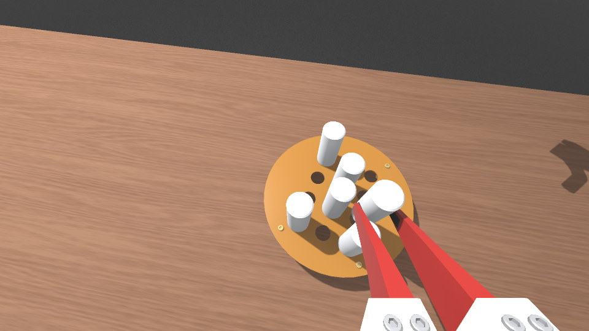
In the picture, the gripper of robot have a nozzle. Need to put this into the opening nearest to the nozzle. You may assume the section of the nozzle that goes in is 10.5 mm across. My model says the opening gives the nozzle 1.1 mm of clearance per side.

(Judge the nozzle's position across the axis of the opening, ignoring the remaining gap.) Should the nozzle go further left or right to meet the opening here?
right
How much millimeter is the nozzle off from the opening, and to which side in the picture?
2.5 mm to the left
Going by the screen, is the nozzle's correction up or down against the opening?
The correction is up on the screen.
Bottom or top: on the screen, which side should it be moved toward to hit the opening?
top
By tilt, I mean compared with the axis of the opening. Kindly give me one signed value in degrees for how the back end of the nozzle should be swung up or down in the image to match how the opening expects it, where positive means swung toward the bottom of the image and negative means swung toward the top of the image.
-2°
